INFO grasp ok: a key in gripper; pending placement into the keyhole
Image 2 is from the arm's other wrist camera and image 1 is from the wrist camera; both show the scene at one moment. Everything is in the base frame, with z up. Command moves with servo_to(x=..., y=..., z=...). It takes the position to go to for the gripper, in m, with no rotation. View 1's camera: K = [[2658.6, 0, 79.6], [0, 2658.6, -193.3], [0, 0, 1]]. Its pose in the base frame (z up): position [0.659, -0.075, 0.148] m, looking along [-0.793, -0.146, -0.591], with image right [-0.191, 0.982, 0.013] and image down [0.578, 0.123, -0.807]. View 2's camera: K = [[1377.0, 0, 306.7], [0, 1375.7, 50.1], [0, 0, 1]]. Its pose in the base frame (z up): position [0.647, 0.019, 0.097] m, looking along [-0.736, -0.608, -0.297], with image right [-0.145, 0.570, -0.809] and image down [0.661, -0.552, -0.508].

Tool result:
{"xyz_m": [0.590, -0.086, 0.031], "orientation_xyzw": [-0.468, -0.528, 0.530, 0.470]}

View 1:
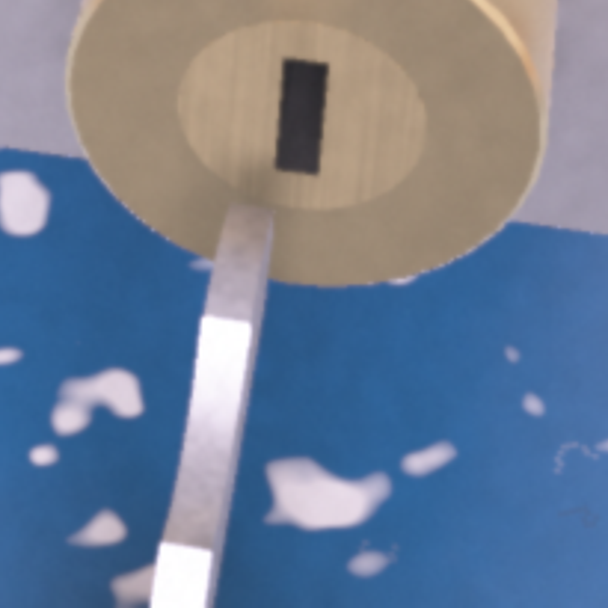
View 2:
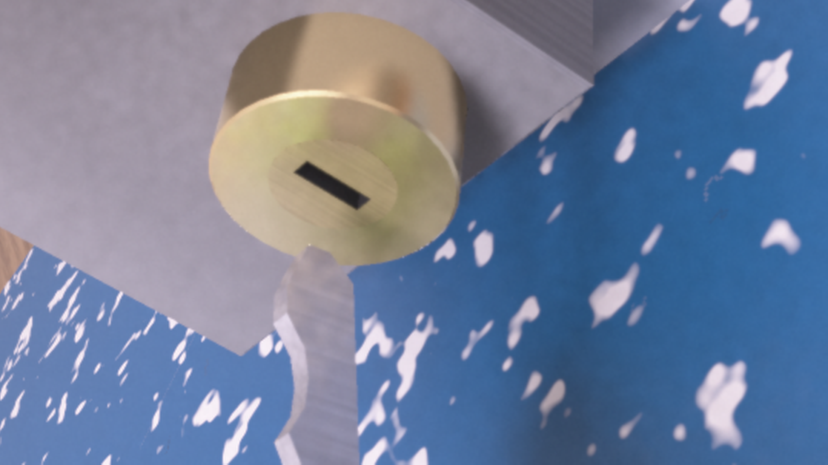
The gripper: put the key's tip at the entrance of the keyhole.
servo_to(x=0.581, y=-0.084, z=0.031)
